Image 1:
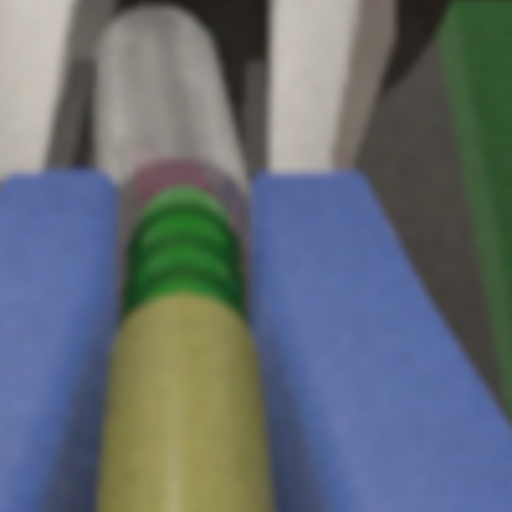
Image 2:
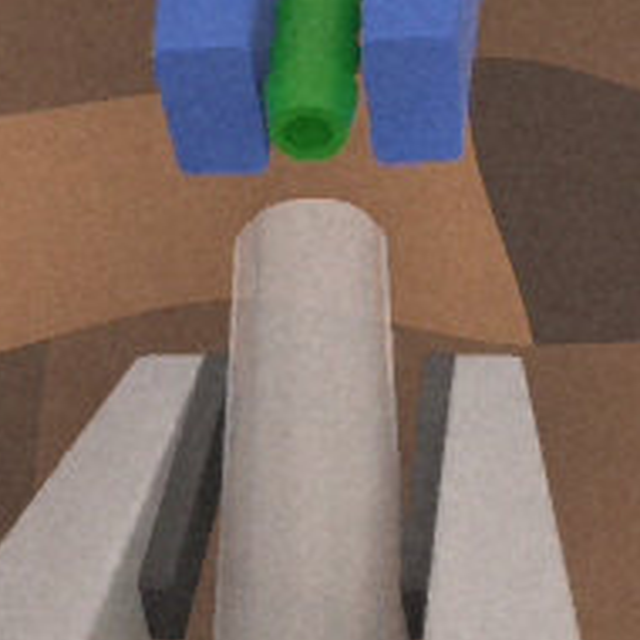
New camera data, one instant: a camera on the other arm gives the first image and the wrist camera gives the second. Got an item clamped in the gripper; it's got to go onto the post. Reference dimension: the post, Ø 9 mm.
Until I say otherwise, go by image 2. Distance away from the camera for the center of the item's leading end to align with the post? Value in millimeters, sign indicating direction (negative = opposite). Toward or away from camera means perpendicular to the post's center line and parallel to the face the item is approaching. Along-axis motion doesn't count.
-4.0
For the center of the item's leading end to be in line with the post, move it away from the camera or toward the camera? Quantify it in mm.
toward, 4.0 mm
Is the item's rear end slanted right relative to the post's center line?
yes
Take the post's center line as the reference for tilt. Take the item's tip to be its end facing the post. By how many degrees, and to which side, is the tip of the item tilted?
3° to the left
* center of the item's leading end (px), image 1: (179, 233)
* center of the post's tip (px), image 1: (184, 232)
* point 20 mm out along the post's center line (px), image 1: (183, 144)
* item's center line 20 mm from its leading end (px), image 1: (166, 149)
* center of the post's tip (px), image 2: (308, 133)
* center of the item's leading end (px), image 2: (311, 248)
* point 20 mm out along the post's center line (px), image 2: (293, 305)
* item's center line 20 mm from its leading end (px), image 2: (311, 441)
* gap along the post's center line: 10.3 mm
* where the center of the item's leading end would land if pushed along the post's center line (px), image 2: (317, 165)
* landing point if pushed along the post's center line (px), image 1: (179, 284)
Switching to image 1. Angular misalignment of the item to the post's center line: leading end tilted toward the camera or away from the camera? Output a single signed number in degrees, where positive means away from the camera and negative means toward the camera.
0
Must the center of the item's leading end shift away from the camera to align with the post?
no
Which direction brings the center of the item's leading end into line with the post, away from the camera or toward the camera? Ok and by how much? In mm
toward, 4.1 mm
